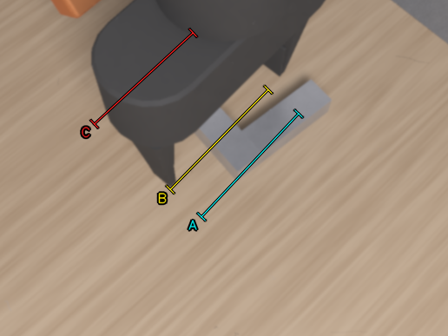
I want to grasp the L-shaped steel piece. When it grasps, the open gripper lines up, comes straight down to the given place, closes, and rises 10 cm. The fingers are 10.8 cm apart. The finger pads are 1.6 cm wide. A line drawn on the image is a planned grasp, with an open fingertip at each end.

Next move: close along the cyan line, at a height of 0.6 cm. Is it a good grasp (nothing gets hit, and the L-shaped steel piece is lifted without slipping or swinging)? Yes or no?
No
